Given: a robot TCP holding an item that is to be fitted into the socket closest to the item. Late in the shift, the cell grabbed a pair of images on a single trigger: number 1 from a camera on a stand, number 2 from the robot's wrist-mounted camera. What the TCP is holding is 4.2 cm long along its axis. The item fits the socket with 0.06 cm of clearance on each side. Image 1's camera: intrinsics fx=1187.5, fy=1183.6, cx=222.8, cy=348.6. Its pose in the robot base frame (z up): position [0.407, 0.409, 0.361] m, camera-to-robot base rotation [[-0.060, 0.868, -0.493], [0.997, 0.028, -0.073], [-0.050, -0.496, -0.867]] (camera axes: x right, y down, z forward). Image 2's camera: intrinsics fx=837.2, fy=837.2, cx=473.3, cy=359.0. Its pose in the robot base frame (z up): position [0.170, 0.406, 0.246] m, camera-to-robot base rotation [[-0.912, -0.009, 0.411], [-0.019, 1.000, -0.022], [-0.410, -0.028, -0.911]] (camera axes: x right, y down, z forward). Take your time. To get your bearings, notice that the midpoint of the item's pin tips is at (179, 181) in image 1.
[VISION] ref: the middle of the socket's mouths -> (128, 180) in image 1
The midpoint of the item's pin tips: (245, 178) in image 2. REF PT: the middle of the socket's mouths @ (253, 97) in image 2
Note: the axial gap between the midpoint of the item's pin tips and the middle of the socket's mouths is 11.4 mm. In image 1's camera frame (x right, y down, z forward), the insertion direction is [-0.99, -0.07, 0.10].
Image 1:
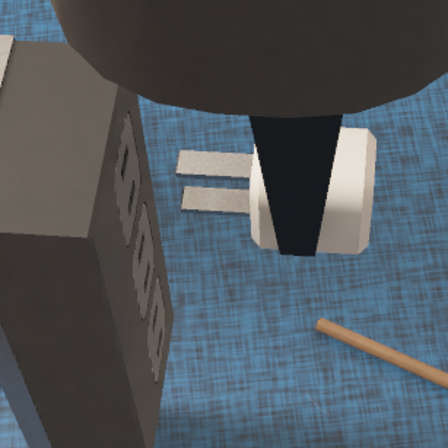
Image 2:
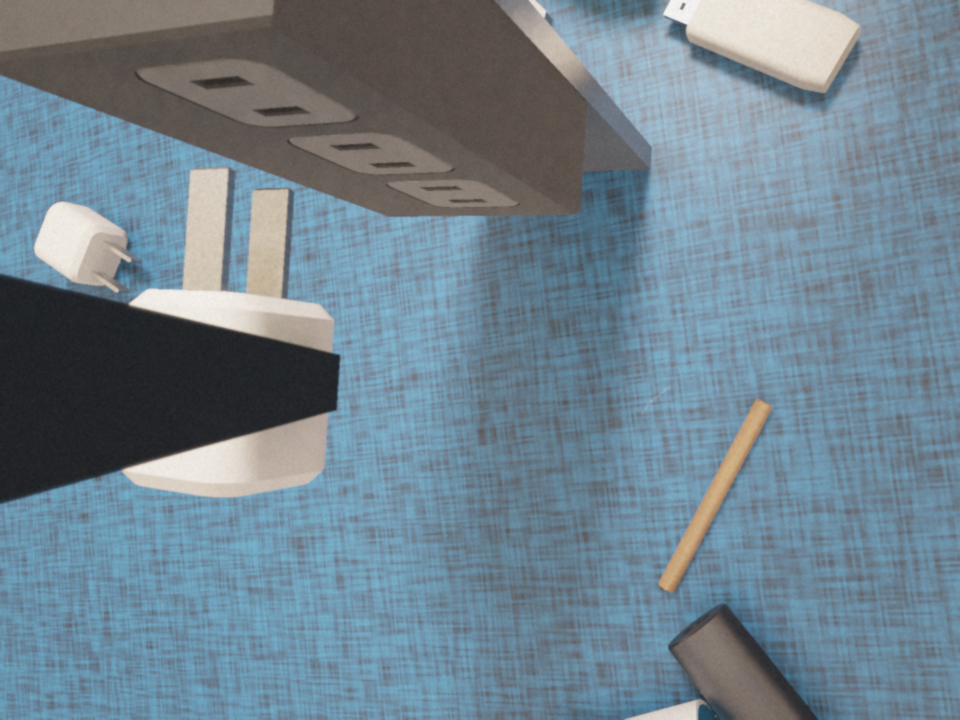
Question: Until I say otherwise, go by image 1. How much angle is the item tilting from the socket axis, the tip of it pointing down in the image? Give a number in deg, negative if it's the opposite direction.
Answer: 0
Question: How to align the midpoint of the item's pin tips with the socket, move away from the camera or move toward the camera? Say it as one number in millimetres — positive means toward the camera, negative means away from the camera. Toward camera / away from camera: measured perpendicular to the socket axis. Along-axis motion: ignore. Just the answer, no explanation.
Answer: -0.5
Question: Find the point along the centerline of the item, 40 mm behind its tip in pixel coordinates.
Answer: (362, 192)
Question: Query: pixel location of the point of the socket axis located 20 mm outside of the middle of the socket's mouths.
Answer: (218, 185)
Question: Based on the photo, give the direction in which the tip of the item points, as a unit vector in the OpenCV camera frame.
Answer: [-0.99, -0.07, 0.10]
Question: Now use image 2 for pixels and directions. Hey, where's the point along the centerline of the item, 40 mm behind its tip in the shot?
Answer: (226, 466)
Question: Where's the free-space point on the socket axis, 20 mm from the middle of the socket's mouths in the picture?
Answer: (243, 241)
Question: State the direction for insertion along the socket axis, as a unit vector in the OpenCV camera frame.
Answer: [0.07, -1.00, 0.00]
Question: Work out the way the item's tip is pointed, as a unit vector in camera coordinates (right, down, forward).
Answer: [0.06, -1.00, 0.00]
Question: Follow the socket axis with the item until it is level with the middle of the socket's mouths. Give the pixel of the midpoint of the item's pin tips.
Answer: (250, 96)
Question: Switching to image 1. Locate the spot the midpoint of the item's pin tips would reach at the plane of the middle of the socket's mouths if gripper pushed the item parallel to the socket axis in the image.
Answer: (128, 178)
